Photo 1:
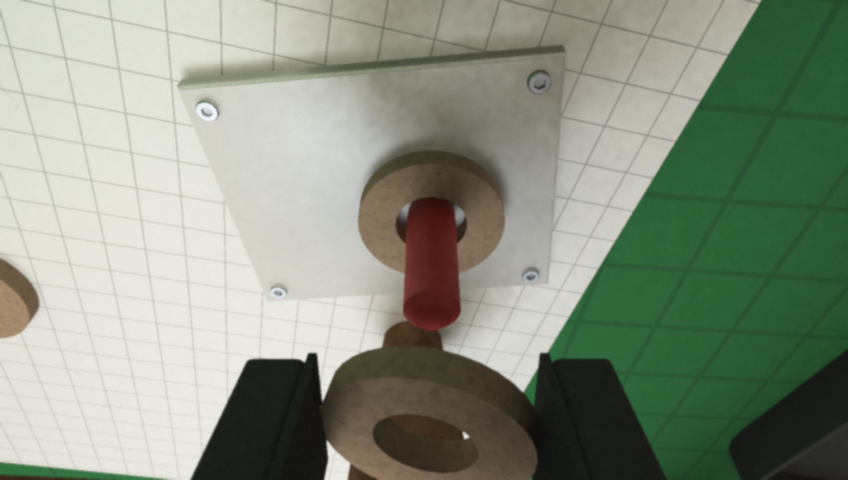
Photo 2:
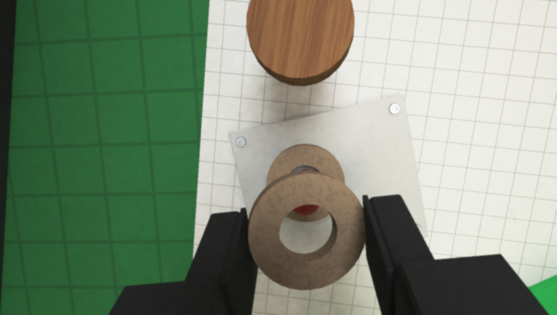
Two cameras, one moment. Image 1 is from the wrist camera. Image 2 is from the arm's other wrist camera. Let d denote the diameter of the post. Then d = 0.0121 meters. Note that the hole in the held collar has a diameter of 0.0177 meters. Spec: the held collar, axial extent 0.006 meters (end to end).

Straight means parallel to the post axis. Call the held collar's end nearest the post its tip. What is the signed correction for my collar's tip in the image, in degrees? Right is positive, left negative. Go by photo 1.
-12°

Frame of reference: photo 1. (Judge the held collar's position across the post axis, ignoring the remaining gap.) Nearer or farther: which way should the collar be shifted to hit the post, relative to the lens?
Farther

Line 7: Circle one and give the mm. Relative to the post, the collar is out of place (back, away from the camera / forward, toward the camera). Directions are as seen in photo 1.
Forward, toward the camera, 2 mm
